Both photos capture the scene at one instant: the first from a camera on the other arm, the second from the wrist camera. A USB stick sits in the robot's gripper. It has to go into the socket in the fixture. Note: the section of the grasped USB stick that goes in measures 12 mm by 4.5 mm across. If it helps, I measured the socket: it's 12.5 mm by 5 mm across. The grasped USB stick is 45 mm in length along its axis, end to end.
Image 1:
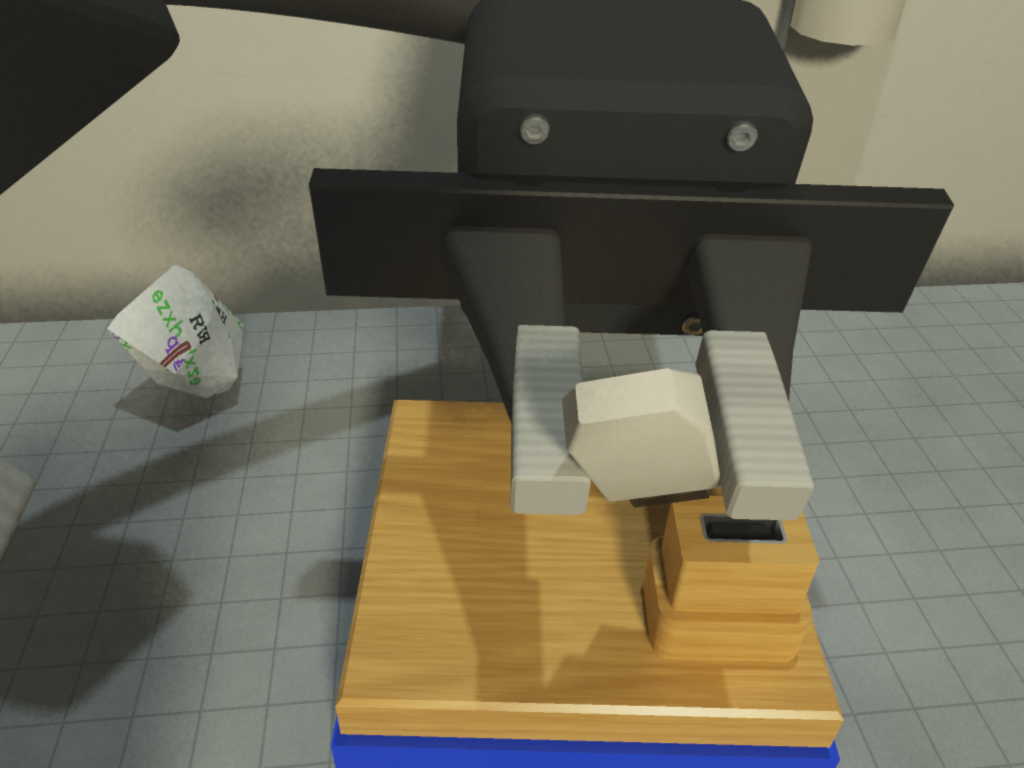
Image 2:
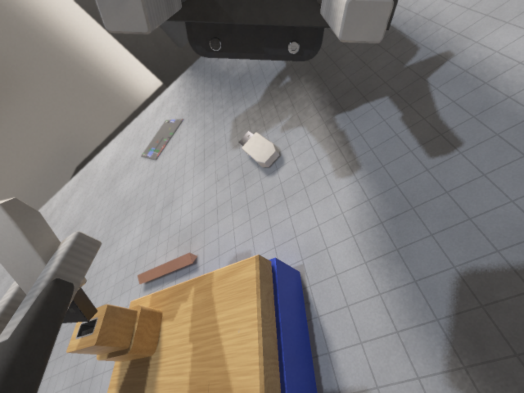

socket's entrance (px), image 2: (86, 328)
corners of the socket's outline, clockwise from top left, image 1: (702, 515), (777, 517), (784, 541), (707, 539)
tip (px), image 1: (669, 489)
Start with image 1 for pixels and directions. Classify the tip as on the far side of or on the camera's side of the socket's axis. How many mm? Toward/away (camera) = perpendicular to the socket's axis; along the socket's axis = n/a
camera's side, 5 mm
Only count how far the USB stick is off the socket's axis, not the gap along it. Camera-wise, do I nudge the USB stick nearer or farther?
farther
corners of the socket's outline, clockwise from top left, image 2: (81, 324), (97, 318), (92, 332), (76, 337)
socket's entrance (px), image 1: (742, 528)
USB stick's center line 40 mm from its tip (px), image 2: (5, 218)
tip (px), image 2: (80, 317)
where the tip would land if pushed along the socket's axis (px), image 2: (105, 321)
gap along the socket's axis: 9 mm
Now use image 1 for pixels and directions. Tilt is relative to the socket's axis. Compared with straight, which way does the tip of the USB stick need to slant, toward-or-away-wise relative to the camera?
Toward the camera
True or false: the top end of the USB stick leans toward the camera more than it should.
True
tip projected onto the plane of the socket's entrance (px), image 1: (661, 527)
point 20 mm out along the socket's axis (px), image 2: (25, 320)
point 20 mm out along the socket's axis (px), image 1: (768, 439)
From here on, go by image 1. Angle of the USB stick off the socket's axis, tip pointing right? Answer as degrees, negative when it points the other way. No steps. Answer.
7
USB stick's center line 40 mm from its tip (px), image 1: (631, 410)
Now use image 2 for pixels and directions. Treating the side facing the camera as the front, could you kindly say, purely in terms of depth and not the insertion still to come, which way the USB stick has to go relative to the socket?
Toward the back
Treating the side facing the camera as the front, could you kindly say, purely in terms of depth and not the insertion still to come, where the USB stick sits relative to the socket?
In front of it
